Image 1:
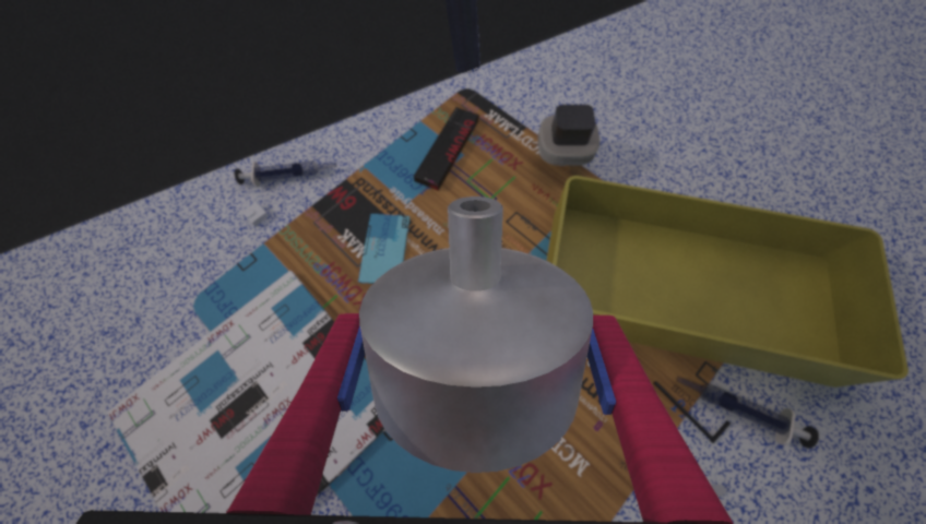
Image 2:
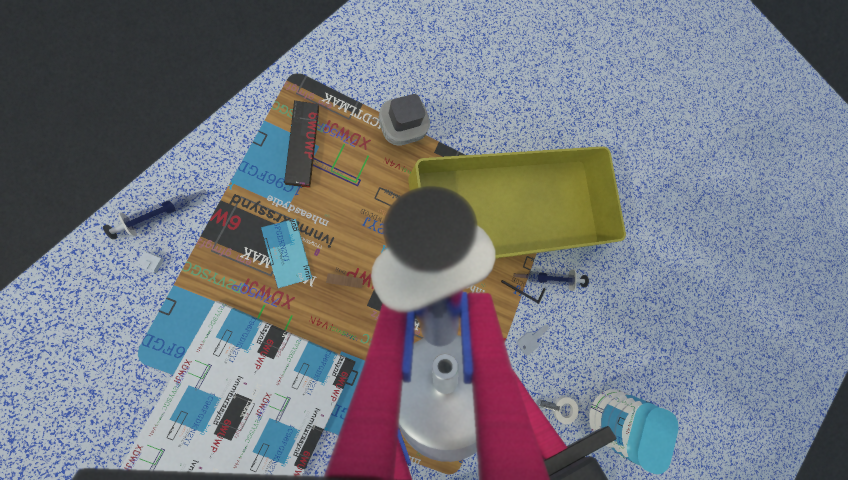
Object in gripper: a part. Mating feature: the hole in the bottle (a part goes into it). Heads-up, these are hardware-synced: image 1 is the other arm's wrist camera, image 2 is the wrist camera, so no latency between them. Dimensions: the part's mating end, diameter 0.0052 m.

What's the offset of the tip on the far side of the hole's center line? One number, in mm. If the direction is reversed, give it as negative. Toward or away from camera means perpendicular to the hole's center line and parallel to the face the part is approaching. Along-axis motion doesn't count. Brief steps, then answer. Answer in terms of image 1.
Image 1: tip at [468, 69], hole at [475, 205]
Image 2: tip at [440, 339], hole at [445, 366]
Let g be the gap along the axis, d the offset away from image 1's camera, and s the offset to the right in image 1
s ≈ -1.2 mm
In image 1 it looks 23.6 mm out along the axis: 0.93 g + 0.37 d = 23.6
In image 2 it looks 9.4 mm out along the axis: 0.37 g + 0.85 d + 0.38 s = 9.4
Solving: g = 25.1 mm, d = 0.7 mm
So: +0.7
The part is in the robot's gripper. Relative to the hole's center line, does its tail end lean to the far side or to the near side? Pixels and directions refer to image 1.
near side
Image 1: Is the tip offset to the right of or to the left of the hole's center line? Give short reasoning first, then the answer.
Tip at [468, 69], hole at [475, 205]
Gap along the axis ≈ 25.2 mm
Pushed straight in, it lands at [469, 204]
Its miss has a component of 5.9 px left
Scale that way ≈ 4.86 px/mm
Offset = 5.9 / 4.86 = 1.2 mm
So: left
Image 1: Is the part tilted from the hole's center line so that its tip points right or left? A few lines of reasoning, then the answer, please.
Tip at [468, 69]
10 mm back along its center line: [461, 2]
If it were straight, that would be at [468, 0]
The difference has a component of 6.7 px left
At about 6.24 px/mm, that's 6.7 / 6.24 = 1.1 mm
Its tail end leans asin(1.1 / 10) = 6° that way, so its tip points right
So: right
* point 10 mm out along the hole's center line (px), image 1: [475, 156]
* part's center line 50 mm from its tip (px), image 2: [436, 298]
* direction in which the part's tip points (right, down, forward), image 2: [0.06, 0.45, 0.89]
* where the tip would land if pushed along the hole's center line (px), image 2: [442, 366]
